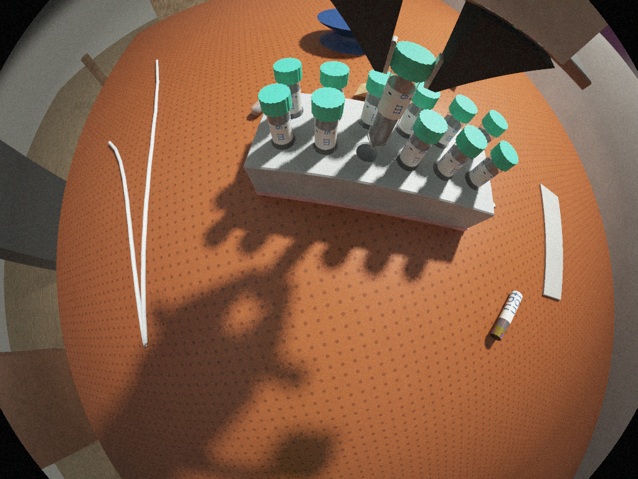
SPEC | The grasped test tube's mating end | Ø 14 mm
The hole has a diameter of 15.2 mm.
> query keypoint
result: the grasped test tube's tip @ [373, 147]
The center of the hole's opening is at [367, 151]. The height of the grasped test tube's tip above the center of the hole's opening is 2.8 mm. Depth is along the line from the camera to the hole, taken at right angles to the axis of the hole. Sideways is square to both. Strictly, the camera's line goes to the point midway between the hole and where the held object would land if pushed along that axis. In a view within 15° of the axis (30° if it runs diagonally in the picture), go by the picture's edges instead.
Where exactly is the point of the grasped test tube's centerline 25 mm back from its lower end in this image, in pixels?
[383, 125]

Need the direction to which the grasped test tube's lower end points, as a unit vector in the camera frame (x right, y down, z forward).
[-0.04, 0.17, 0.98]

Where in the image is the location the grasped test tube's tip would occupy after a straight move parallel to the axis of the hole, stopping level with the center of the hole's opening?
[372, 149]

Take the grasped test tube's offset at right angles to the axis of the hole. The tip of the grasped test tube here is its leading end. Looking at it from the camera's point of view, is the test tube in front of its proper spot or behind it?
behind

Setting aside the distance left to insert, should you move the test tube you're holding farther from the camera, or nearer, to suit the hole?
Nearer

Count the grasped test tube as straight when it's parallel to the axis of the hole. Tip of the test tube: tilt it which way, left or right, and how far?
2° to the right
